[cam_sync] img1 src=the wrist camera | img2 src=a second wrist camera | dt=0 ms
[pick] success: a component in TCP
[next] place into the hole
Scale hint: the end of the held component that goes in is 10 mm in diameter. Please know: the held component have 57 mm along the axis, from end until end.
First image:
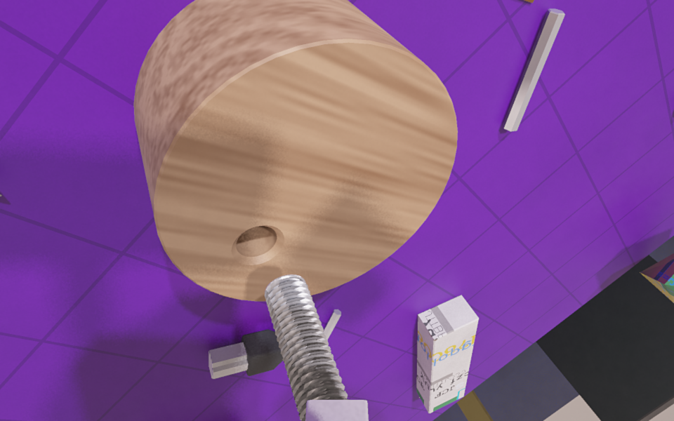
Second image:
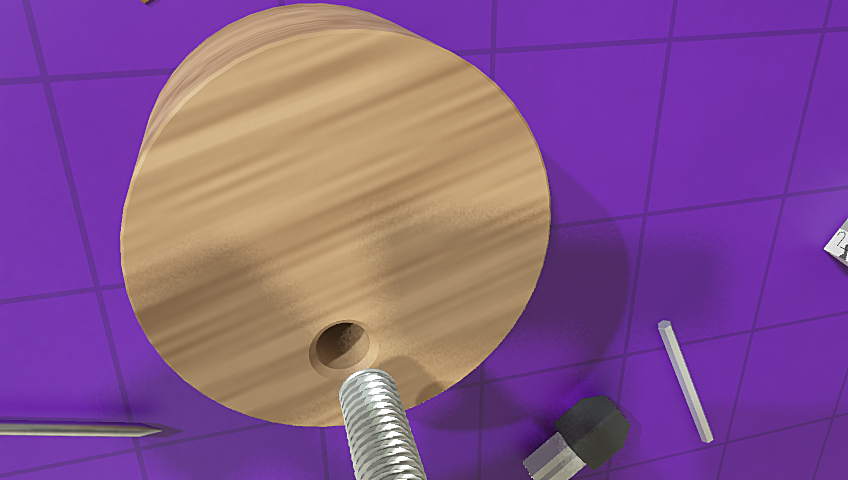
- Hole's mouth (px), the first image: (258, 245)
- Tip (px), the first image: (285, 287)
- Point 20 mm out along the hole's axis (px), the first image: (283, 307)
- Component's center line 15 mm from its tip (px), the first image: (303, 343)
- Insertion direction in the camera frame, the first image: [-0.39, -0.63, 0.67]
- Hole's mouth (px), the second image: (344, 350)
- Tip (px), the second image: (367, 389)
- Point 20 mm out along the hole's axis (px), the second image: (366, 417)
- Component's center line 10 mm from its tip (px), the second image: (378, 431)
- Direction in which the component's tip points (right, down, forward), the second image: [-0.24, -0.47, 0.85]
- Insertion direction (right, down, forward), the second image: [-0.28, -0.41, 0.87]
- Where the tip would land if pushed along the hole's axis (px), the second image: (350, 342)
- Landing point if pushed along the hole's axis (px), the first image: (266, 243)
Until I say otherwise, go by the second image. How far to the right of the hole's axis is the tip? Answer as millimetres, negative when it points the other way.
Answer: 1.6
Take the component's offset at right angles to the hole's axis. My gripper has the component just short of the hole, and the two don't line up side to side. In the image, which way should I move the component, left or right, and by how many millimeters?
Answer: Left, 1.6 mm
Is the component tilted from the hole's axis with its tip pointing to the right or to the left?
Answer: Right
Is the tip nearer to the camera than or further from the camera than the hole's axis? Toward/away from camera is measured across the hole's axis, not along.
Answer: Nearer
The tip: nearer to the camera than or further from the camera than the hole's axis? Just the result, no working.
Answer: Nearer
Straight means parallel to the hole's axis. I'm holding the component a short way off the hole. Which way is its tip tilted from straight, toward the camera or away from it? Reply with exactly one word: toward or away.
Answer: toward
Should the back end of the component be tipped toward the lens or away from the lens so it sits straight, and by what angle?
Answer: Toward the lens, 3°
